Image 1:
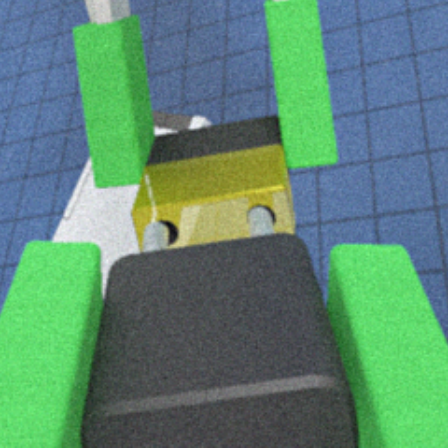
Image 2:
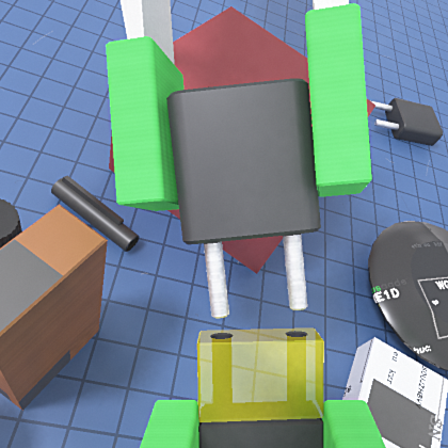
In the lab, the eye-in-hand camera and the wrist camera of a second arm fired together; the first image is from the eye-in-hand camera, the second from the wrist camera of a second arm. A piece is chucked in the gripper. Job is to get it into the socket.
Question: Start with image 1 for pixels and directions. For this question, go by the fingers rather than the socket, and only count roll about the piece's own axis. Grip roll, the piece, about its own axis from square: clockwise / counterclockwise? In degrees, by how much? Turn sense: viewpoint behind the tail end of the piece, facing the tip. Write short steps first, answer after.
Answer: Across its tip, its midline runs from (144, 233) to (269, 215)
Square in the fingers, that would run from (144, 224) to (270, 224)
So it's rolled about 9° counterclockwise
Answer: 9 deg counterclockwise

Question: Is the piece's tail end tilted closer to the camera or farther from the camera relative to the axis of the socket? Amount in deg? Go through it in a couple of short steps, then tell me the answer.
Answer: Tip at (207, 224)
50 mm back along its center line: (220, 434)
If it were straight, that would be at (182, 440)
The difference has a component of 9.4 px closer to the camera
At about 7.22 px/mm, that's 9.4 / 7.22 = 1.3 mm
Its tail end leans asin(1.3 / 50) = 1° that way, so its tip points farther from the camera
Answer: 1 deg closer

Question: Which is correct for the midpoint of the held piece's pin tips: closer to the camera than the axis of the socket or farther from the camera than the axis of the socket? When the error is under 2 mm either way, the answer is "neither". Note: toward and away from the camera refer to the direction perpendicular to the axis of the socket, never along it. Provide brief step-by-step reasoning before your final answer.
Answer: Image 1: tip at (207, 224), socket at (212, 225)
Image 2: tip at (259, 312), socket at (259, 334)
Let g be the gap along the axis, d the offset away from image 1's camera, and s the offset to the right in image 1
s ≈ -1.0 mm
In image 1 it looks -0.1 mm out along the axis: 0.49 g + 0.87 d + 0.01 s = -0.1
In image 2 it looks 5.3 mm out along the axis: 0.96 g + 0.27 d + 0.06 s = 5.3
Solving: g = 6.7 mm, d = -3.9 mm
Answer: closer

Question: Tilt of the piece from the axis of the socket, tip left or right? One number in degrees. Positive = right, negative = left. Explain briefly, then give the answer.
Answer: Tip at (207, 224)
50 mm back along its center line: (220, 434)
If it were straight, that would be at (182, 440)
The difference has a component of 36.8 px right
At about 8.48 px/mm, that's 36.8 / 8.48 = 4.3 mm
Its tail end leans asin(4.3 / 50) = 5° that way, so its tip points left
Answer: -5

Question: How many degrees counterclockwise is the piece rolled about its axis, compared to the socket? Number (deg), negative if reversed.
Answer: -3

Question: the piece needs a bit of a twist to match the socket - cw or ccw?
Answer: ccw

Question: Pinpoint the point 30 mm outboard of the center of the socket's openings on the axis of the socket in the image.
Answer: (202, 325)

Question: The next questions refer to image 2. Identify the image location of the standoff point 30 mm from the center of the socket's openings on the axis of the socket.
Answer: (258, 215)

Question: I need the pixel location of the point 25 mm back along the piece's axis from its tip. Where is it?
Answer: (249, 209)

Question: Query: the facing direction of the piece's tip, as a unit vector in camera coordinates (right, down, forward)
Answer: [0.10, 0.99, 0.08]

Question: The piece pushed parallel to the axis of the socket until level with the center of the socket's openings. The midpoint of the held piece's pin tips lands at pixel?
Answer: (259, 339)

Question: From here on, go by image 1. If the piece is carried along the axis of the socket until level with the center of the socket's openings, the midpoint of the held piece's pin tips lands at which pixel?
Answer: (209, 206)

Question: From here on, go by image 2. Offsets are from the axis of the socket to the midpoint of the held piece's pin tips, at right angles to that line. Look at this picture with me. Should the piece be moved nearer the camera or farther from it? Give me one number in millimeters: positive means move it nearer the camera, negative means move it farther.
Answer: -4.1 mm
